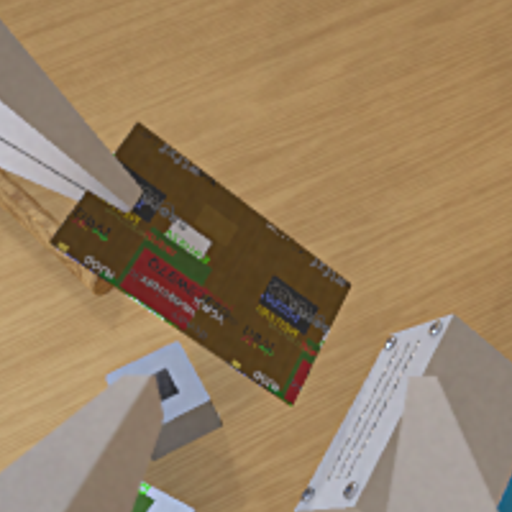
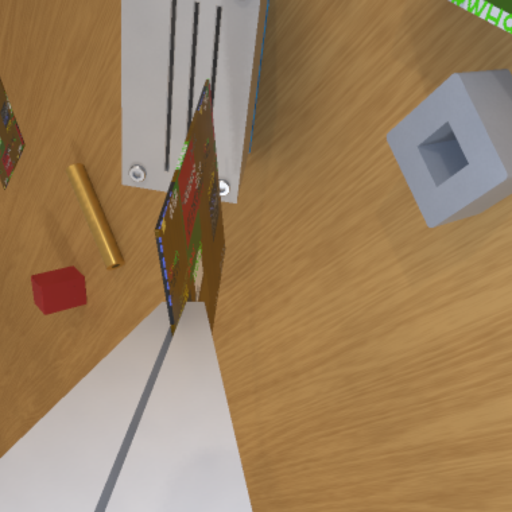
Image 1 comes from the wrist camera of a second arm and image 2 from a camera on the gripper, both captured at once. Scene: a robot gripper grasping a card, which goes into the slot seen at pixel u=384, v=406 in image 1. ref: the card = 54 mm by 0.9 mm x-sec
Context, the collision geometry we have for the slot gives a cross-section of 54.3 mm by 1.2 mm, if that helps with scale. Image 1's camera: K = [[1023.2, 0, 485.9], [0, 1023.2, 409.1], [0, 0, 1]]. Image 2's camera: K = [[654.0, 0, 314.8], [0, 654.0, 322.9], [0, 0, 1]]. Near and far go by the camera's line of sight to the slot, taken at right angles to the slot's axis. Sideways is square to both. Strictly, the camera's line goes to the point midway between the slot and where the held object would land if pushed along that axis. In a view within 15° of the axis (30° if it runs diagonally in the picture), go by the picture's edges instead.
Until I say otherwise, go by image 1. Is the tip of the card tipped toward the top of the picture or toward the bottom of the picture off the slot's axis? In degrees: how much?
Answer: up, 1.5°
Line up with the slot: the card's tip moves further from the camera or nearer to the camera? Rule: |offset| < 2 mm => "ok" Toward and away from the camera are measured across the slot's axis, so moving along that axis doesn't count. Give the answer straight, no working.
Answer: nearer
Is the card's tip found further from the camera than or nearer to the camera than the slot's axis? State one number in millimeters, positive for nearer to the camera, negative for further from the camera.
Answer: -23
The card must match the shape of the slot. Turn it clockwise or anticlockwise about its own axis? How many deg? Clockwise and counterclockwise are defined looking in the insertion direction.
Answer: clockwise, 10.1°
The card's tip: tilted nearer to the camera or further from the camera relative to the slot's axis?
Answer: nearer
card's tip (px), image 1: [323, 343]
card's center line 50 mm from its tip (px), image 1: [196, 252]
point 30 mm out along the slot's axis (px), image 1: [312, 351]
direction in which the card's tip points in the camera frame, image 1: [0.73, 0.55, 0.42]
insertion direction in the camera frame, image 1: [0.70, 0.56, 0.45]
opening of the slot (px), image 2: [170, 92]
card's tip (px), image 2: [216, 170]
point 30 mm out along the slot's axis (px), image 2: [149, 126]
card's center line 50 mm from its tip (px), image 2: [197, 257]
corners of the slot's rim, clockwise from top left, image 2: [171, 2], [176, 2], [168, 169], [164, 168]
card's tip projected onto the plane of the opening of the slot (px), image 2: [225, 142]
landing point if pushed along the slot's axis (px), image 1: [372, 380]
